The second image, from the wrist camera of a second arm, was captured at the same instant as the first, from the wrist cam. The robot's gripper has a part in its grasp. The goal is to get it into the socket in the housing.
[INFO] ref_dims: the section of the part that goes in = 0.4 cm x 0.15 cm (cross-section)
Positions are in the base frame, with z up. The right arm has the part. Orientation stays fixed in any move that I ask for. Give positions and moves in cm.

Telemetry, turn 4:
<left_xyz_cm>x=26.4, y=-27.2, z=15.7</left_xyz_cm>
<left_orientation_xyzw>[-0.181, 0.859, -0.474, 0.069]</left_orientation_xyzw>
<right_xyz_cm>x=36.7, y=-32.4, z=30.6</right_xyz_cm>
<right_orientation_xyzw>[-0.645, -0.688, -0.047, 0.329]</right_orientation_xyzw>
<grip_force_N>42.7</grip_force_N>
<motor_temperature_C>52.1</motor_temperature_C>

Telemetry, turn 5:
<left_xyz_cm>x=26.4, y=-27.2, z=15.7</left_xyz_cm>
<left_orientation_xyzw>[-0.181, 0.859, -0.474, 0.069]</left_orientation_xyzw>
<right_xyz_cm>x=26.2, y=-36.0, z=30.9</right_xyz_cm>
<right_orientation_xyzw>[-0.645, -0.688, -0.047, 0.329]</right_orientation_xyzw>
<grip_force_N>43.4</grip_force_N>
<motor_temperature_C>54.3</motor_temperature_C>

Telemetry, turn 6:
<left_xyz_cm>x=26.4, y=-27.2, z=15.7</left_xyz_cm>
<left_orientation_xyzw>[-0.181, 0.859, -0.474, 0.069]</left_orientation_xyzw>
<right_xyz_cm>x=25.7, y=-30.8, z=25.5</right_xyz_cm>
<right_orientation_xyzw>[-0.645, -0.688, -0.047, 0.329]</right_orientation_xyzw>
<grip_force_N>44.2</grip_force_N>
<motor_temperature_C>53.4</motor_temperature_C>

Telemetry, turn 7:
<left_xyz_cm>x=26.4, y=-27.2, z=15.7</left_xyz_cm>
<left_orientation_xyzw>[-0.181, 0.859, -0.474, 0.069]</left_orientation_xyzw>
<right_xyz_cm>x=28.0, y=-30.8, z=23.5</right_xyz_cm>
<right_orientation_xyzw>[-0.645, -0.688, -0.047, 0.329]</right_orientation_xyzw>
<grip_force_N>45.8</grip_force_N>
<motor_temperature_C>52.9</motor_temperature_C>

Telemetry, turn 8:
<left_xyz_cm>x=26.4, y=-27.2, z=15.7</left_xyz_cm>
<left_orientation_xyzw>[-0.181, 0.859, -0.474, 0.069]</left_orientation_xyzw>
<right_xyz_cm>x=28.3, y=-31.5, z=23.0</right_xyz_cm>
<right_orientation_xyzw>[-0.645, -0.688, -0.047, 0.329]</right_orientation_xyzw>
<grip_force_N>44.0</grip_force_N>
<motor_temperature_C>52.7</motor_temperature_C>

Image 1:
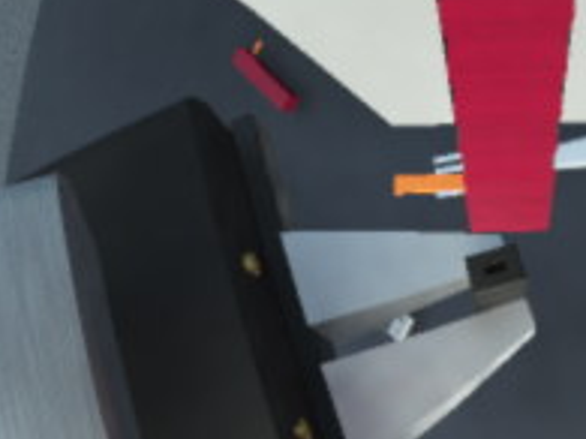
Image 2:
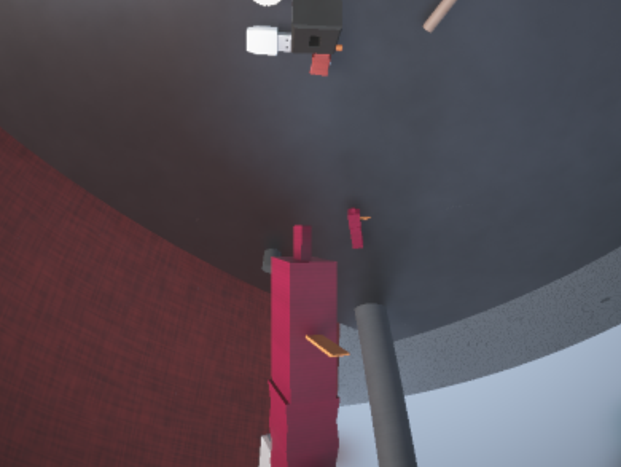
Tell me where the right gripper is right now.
x=28.3, y=-31.5, z=23.0
